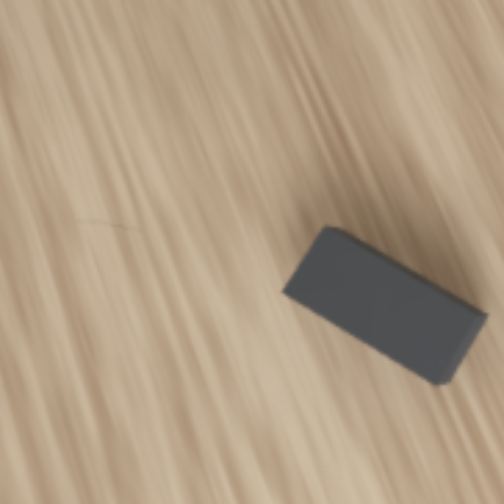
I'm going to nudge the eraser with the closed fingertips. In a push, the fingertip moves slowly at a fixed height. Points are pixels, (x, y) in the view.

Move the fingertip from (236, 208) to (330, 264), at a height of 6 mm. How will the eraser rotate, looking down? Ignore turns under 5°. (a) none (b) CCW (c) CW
a
